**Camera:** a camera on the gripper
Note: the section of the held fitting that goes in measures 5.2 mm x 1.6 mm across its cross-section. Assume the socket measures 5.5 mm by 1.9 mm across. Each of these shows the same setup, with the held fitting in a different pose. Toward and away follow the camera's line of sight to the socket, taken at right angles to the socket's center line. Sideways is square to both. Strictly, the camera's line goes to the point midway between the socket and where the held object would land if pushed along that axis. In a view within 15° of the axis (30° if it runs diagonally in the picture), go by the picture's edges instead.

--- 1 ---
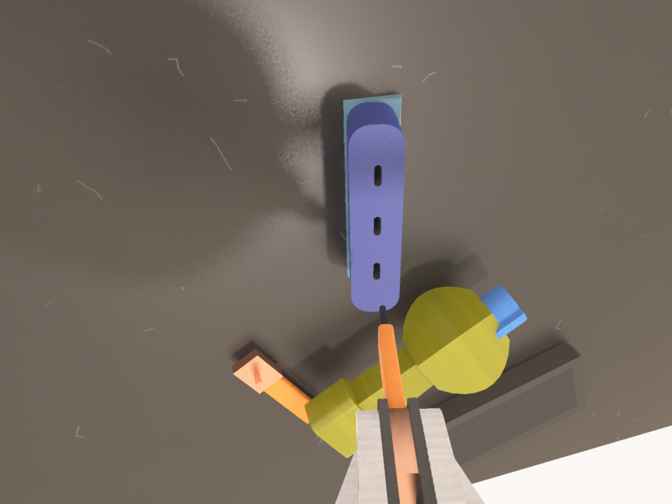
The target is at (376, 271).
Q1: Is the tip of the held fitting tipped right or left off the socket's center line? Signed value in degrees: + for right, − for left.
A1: 0
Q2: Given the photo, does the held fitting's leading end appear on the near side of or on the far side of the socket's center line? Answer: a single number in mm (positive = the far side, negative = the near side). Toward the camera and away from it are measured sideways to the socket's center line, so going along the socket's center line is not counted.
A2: 0.0

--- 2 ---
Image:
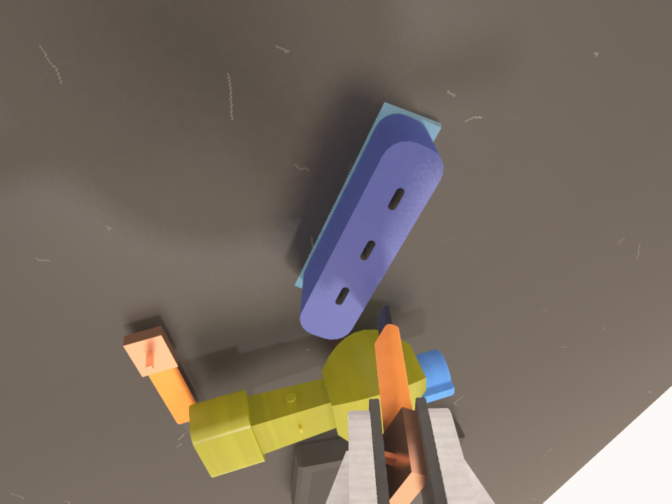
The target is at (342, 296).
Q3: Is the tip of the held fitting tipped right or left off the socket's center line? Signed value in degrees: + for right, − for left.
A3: 0
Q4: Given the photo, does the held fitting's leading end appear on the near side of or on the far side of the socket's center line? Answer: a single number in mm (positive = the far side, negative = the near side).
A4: 5.3

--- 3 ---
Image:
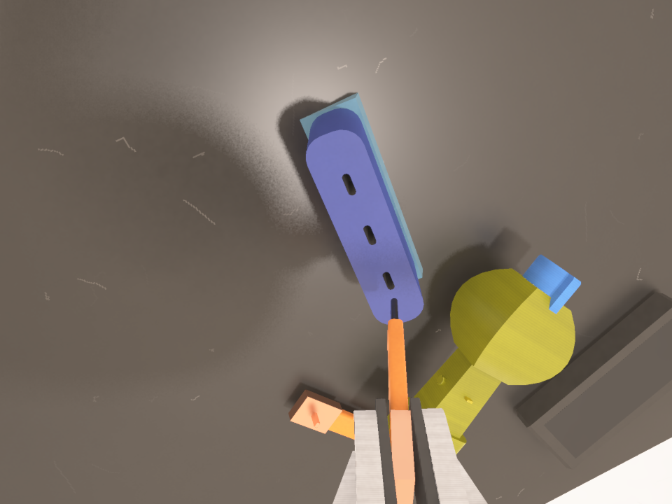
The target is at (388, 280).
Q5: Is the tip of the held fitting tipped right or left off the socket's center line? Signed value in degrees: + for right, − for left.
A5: 4
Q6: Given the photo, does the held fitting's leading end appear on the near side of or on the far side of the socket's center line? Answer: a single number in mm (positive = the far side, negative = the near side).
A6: 1.5

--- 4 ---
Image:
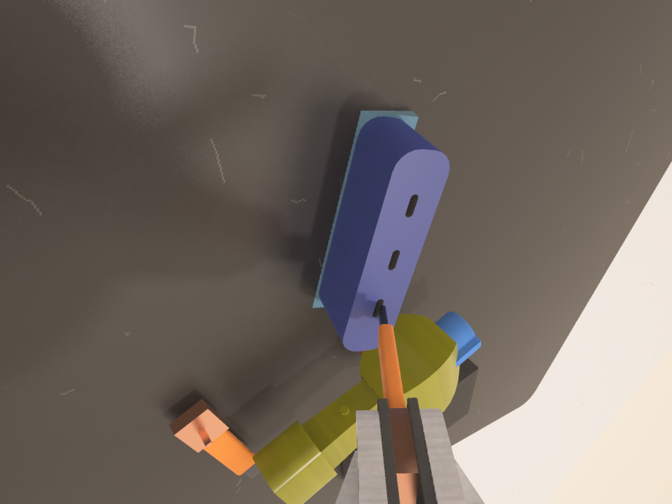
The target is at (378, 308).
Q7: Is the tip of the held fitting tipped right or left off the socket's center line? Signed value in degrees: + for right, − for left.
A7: 15
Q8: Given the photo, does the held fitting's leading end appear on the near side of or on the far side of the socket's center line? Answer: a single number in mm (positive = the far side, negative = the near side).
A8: 1.8

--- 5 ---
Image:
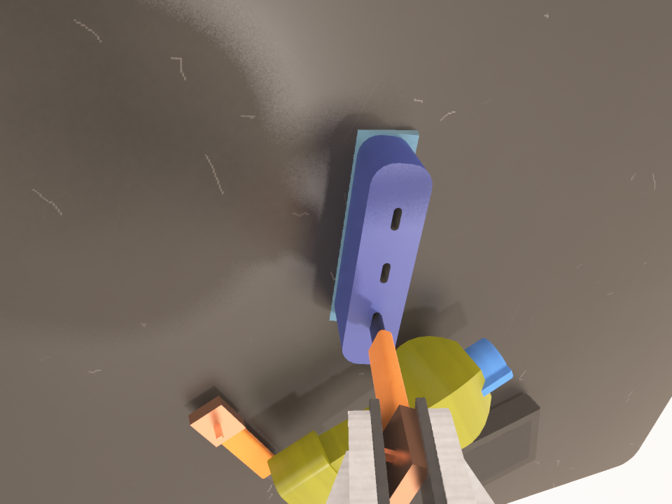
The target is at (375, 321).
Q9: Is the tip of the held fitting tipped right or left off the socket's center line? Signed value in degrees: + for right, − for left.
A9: 3
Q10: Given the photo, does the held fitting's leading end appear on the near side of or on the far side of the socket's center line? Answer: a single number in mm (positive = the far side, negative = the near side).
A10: 0.0

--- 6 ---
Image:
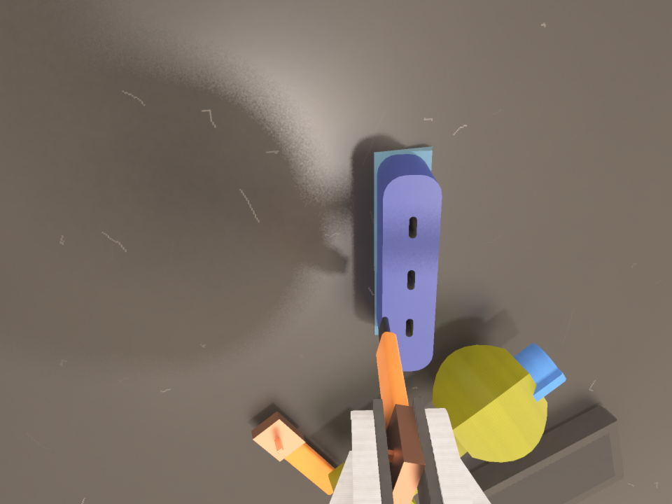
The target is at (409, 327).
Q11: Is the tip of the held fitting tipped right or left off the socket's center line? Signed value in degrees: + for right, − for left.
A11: 0
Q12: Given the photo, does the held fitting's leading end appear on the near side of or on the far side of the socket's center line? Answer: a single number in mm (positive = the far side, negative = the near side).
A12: -5.8

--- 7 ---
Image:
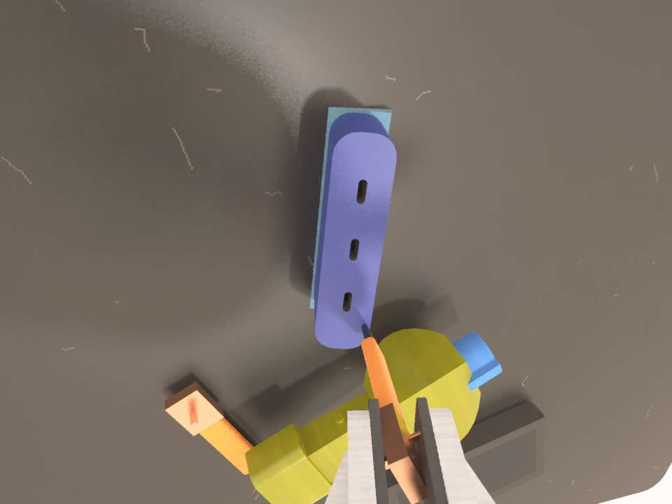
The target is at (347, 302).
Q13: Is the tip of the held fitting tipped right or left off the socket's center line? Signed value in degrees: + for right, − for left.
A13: -3
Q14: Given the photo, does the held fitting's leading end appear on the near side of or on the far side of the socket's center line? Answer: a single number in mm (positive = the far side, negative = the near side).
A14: 9.2

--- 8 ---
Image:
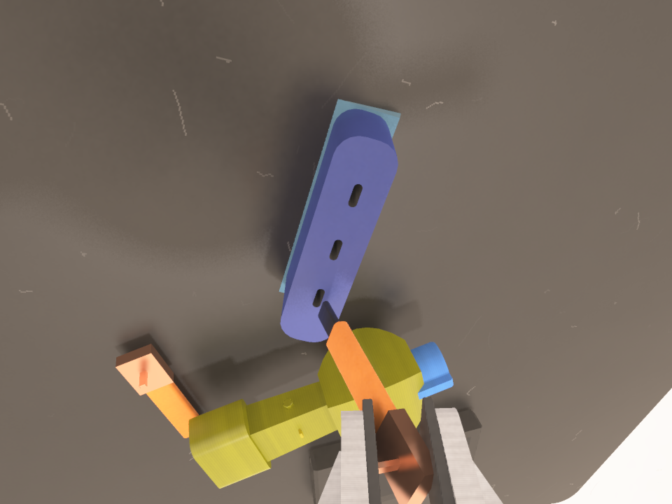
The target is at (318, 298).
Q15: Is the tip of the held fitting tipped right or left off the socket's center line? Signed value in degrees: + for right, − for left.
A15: -22
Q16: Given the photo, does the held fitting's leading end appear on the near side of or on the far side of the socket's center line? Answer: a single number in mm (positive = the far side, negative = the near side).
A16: 1.1
